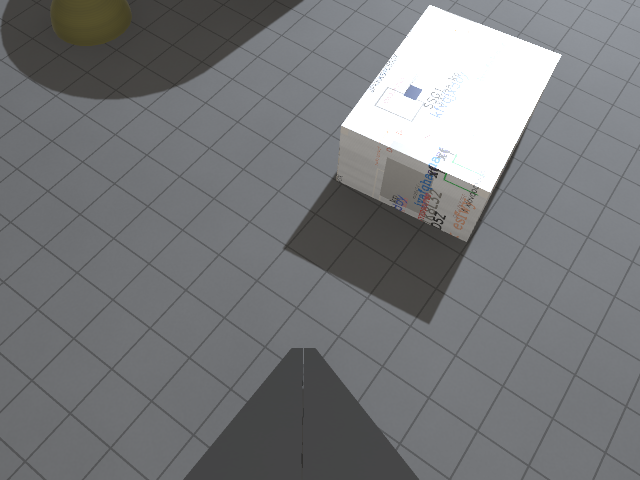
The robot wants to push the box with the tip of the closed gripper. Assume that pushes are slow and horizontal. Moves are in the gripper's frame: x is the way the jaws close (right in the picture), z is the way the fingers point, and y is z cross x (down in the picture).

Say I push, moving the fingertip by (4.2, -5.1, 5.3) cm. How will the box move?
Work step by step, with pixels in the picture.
The push goes from (303, 364) to (432, 152).
In the picture, it goes mostly up.
The center of mass is at (447, 118). Projected to the push's height, it's at (442, 135).
The push's line passes through the center of mass.
Pushing up, through the center of mass, slides it with almost no turn.
Answer: It slides along with almost no turn.

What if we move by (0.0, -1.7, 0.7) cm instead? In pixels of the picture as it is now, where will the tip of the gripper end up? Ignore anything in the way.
(304, 298)
